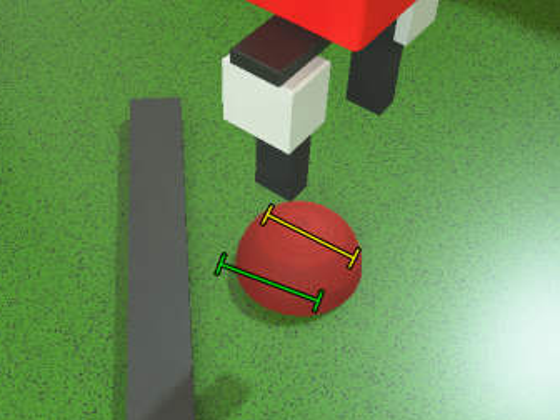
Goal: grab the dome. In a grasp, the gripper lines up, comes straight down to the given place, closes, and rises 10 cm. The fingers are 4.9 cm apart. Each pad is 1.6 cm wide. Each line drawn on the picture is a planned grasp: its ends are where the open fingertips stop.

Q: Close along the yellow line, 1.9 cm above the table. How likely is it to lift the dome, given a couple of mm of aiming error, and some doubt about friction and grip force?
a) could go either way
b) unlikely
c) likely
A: b
